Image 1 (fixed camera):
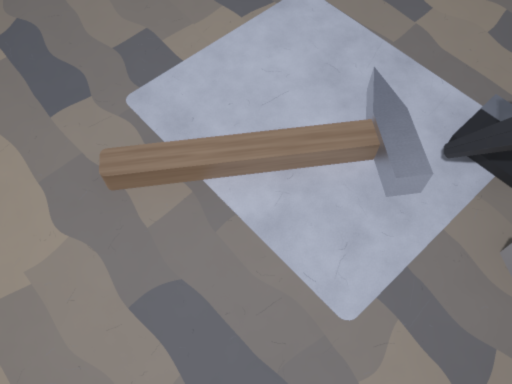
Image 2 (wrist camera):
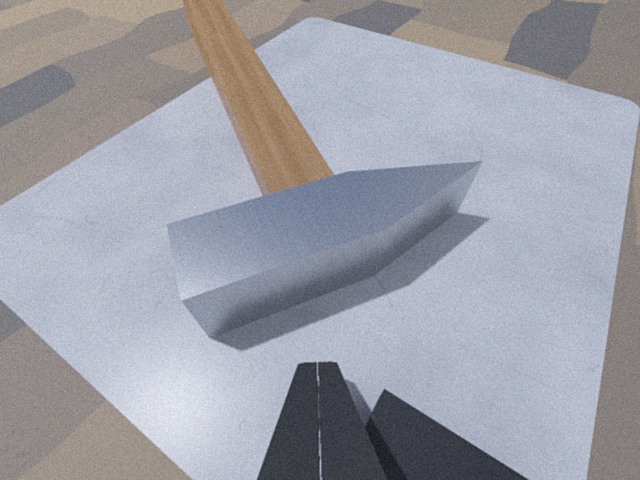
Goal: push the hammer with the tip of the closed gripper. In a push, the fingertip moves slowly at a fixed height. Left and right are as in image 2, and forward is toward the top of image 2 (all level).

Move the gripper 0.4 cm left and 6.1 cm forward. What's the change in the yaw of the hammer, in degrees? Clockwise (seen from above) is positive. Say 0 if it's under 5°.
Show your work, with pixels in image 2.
The push goes from [317, 369] to [307, 221].
In image 2, it goes mostly up.
The center of mass is at [302, 213]. Projected to the push's height, it's at [303, 218].
The push's line passes through the center of mass.
Pushing up, through the center of mass, slides it with almost no turn.
Answer: 0

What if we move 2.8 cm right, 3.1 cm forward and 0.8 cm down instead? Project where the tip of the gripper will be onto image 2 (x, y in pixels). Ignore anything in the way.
[388, 294]

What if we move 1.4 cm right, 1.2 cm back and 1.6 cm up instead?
[372, 398]
